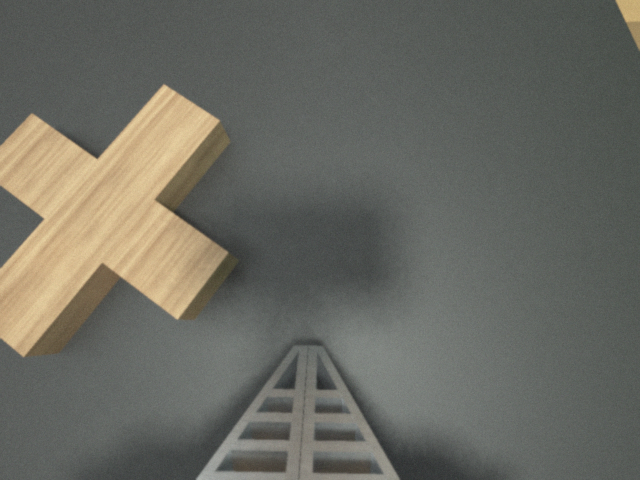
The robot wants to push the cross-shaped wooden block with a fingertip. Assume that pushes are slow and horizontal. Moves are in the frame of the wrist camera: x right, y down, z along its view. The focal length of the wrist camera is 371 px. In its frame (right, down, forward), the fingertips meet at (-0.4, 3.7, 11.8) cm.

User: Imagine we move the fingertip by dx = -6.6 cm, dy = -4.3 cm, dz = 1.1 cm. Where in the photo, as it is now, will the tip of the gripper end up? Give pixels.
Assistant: (118, 222)

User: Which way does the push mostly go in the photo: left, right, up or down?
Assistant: left

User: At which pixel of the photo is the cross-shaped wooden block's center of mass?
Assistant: (112, 215)

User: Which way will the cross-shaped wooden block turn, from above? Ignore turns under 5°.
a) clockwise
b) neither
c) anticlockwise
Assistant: b
